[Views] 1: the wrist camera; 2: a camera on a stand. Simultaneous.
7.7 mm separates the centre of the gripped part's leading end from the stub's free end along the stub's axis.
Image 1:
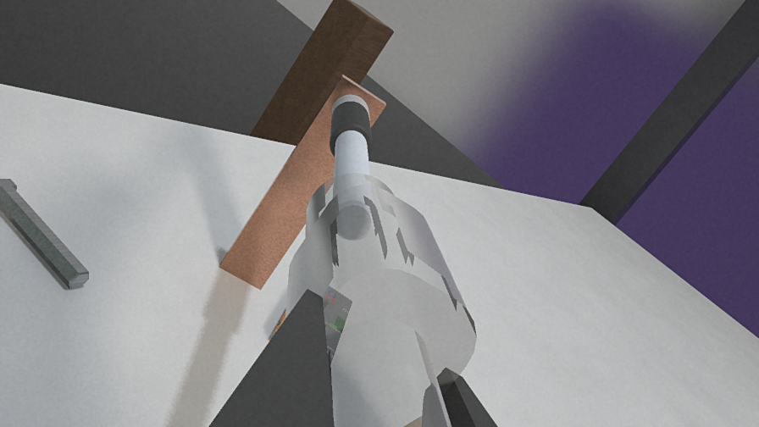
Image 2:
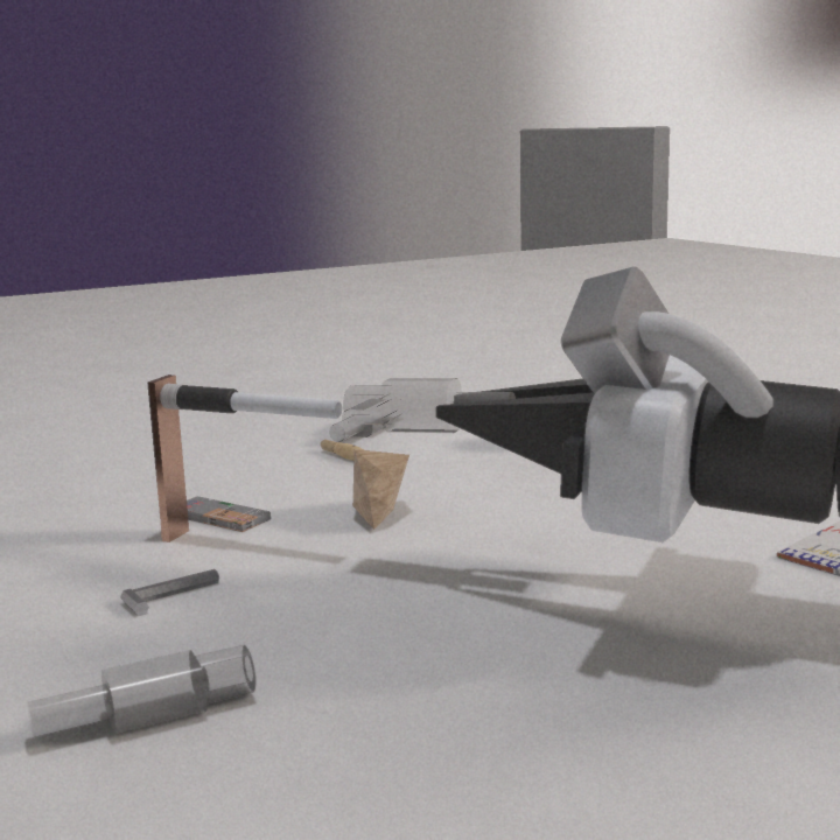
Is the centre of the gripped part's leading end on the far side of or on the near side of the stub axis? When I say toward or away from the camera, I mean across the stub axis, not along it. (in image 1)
near side
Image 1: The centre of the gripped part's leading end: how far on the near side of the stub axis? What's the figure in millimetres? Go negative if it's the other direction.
4.1
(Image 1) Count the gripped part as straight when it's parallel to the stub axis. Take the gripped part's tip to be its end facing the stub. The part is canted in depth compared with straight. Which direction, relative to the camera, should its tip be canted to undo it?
Toward the camera
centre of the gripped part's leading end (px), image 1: [353, 217]
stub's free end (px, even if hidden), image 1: [353, 222]
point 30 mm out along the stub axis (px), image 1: [355, 297]
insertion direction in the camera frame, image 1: [-0.04, -0.37, 0.93]
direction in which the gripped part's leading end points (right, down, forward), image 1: [-0.09, -0.33, 0.94]
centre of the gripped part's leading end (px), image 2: [351, 404]
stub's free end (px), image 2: [338, 409]
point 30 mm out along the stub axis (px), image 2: [399, 414]
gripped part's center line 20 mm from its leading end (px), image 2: [392, 405]
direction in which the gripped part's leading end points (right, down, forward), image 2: [-0.92, -0.01, 0.39]
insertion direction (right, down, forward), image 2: [-0.92, -0.07, 0.39]
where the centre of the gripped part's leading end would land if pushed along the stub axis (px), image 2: [335, 403]
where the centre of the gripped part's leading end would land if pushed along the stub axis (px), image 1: [352, 202]
